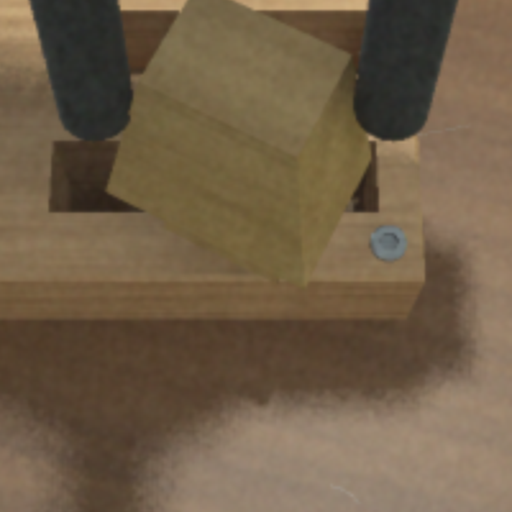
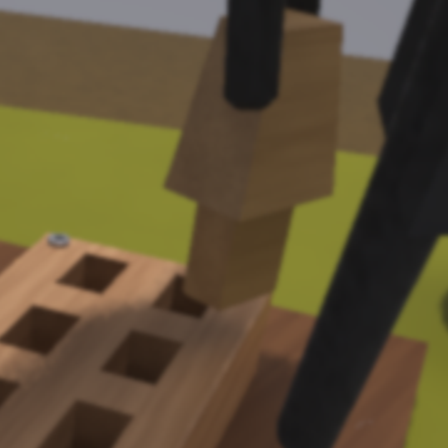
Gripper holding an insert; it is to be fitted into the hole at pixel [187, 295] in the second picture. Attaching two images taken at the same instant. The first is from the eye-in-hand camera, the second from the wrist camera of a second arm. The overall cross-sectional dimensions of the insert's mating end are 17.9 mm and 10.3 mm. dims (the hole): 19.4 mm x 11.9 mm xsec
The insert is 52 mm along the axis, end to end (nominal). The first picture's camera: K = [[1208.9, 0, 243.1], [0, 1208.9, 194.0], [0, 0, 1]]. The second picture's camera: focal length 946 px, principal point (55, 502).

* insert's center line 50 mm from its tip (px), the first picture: (245, 77)
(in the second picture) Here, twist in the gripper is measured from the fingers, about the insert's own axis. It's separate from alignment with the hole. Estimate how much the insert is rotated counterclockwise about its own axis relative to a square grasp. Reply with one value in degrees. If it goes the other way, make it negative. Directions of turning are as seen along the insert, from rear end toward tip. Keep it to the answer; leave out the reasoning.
-27
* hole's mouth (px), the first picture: (315, 176)
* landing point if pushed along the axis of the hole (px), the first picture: (237, 246)
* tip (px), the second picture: (229, 292)
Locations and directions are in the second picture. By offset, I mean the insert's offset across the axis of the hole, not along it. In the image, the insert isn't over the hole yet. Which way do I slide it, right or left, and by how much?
Left, 8.8 mm
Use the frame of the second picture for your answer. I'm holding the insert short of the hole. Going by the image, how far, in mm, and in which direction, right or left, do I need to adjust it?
8.8 mm, left
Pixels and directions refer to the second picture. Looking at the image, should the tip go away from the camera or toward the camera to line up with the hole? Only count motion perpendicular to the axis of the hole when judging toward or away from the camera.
away
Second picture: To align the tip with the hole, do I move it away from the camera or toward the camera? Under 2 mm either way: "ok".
away
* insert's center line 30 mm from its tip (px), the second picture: (257, 147)
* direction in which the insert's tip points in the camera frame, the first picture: [-0.02, 0.35, 0.94]
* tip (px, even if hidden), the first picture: (236, 228)
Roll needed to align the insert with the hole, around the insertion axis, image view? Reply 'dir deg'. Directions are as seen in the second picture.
ccw 27
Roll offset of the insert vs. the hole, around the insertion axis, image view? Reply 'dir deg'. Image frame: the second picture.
cw 27
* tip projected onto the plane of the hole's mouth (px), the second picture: (222, 329)
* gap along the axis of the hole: 8.7 mm
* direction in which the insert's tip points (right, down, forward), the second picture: [-0.07, 0.79, 0.61]
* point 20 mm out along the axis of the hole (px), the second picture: (201, 210)
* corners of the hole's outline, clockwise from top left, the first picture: (252, 141), (376, 141), (379, 212), (252, 212)
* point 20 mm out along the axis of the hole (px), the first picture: (323, 124)
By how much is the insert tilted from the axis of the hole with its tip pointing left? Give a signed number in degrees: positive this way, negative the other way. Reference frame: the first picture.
1
